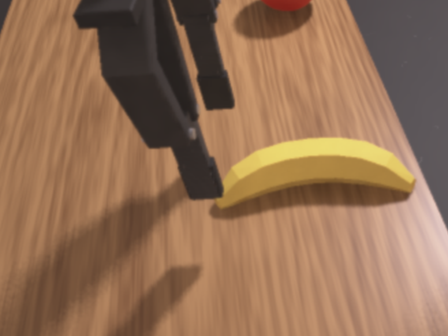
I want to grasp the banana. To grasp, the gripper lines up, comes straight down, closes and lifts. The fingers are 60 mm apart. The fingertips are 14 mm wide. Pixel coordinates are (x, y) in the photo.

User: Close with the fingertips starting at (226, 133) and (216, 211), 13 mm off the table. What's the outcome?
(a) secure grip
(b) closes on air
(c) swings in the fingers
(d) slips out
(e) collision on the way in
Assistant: d
